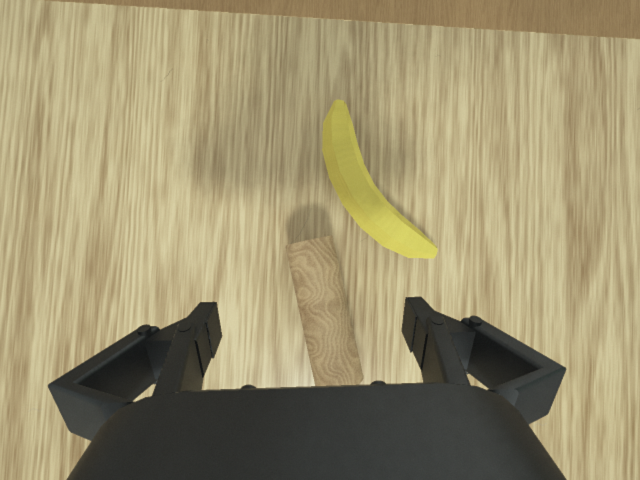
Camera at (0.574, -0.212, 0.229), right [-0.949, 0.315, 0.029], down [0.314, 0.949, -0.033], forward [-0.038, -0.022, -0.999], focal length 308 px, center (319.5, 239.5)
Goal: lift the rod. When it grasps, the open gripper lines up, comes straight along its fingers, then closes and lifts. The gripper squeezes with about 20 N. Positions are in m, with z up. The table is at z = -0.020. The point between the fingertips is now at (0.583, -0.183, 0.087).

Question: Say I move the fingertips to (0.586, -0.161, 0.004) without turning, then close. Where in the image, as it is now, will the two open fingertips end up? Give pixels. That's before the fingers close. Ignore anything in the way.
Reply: (258, 323) and (374, 320)

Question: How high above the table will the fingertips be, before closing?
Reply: 0.024 m

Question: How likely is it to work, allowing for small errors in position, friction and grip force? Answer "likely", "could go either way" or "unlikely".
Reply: likely

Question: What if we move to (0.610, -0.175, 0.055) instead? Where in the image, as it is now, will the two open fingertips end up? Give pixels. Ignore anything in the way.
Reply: (193, 335) and (344, 330)

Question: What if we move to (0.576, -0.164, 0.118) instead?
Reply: (227, 382) and (462, 375)
